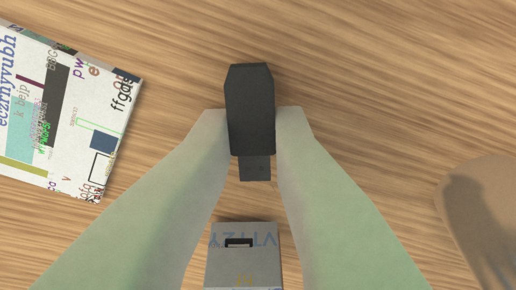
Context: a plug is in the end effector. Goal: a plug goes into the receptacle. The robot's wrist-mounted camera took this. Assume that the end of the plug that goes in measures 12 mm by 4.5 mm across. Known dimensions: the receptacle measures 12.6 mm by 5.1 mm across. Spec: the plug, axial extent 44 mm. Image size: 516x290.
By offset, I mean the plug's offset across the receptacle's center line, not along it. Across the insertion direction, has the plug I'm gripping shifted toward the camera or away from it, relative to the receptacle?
It has shifted away from the camera.

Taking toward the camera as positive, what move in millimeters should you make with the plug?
1.2 mm

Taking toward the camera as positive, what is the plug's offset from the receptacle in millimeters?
-1.2 mm

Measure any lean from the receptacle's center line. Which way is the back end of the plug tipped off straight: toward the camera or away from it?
The back end is tipped away from the camera.

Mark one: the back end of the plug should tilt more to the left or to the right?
right

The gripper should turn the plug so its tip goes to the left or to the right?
So the tip goes to the left.

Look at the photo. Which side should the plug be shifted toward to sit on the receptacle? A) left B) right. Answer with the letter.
A

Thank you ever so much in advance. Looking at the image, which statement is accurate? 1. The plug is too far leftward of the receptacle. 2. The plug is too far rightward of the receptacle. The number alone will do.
2

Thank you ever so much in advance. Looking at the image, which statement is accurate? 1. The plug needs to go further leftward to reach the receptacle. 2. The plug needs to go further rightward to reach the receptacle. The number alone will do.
1
